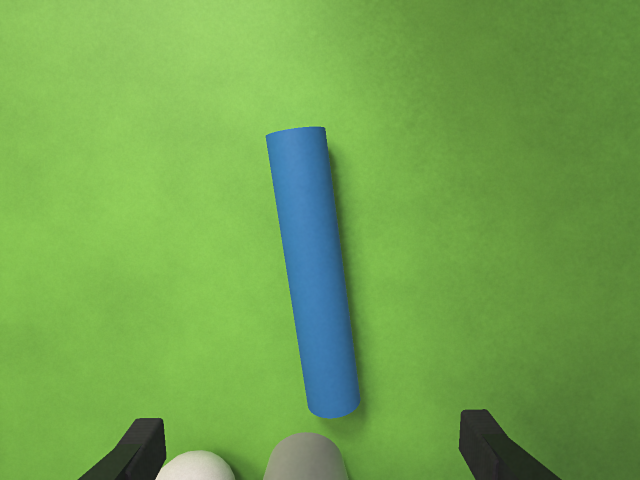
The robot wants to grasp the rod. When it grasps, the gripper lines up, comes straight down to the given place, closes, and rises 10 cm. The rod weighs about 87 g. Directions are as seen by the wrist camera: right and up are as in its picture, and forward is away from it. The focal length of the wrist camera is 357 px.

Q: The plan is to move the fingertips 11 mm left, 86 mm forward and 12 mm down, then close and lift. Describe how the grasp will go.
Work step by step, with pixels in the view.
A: Open fingertips: (213, 374) and (381, 370)
Their height above the table: 7 mm
Way in: clear.
The fingers overlap it by 23 mm from their tips.
Width at the pads: 29 mm
Once gripped, the pads press on it head-on.
Weight: about 87 g
Center of mass: (315, 275), 59 mm horizontally from the middle of where it's gripped
The pads can hold that.
Answer: It's held firmly, and lifts cleanly.

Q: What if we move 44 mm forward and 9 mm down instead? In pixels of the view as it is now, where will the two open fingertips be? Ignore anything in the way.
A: (208, 402) and (421, 397)

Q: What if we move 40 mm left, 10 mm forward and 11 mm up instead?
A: (62, 391) and (334, 385)

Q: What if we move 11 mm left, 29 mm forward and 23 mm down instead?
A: (169, 456) and (403, 449)

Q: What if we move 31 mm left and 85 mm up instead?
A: (67, 174) and (363, 171)

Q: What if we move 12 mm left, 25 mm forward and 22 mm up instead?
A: (161, 347) and (403, 342)
